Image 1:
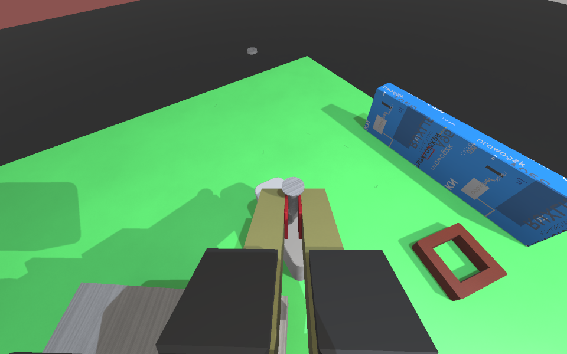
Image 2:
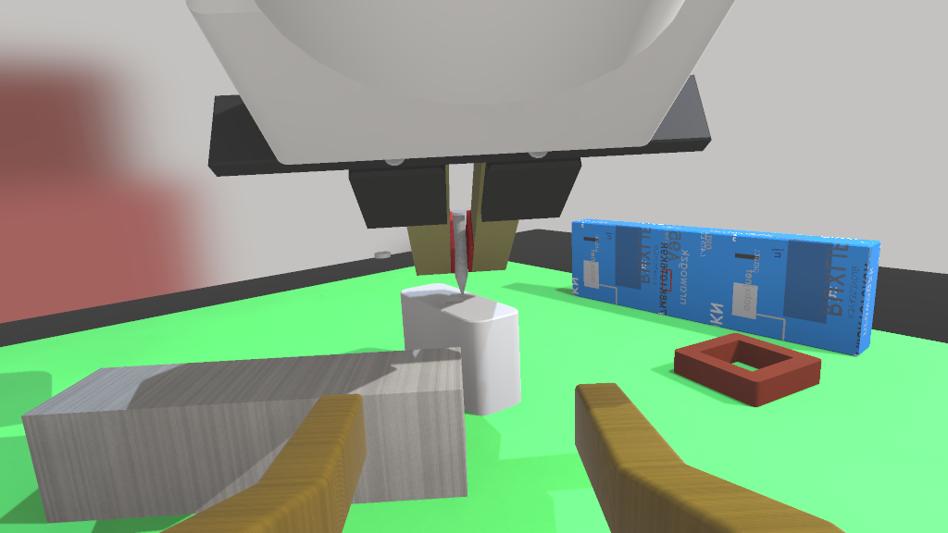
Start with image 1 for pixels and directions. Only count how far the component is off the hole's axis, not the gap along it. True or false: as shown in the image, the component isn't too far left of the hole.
True
